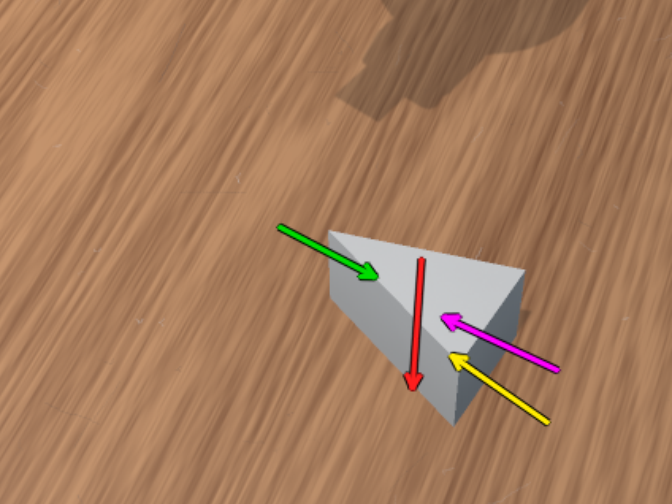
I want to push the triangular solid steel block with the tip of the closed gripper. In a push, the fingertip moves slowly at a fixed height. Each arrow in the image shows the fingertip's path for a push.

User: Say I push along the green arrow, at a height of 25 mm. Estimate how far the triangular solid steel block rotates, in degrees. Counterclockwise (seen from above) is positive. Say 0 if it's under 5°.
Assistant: 0
